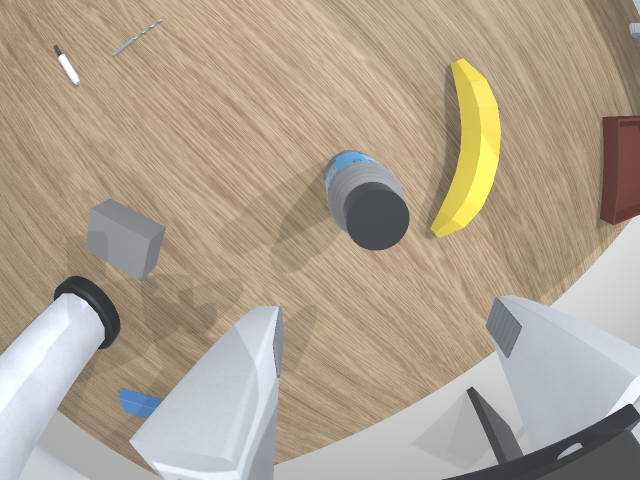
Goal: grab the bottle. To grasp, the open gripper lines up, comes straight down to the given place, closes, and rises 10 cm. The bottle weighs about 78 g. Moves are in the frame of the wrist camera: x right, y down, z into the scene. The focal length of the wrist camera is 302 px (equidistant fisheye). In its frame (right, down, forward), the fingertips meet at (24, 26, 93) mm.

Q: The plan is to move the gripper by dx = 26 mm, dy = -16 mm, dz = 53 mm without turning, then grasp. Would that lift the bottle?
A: No

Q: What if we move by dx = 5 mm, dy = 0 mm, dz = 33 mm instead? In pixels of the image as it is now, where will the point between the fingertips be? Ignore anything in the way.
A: (387, 299)

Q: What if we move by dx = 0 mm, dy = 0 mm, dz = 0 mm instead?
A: (394, 320)

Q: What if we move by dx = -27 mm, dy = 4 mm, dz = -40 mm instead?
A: (306, 393)

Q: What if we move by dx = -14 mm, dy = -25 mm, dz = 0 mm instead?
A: (354, 242)

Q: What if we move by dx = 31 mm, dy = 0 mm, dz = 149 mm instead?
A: (387, 271)

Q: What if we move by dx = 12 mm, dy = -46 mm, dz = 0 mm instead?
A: (431, 178)

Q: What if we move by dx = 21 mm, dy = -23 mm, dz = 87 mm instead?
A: (393, 244)

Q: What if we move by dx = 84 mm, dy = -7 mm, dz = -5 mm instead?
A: (586, 286)
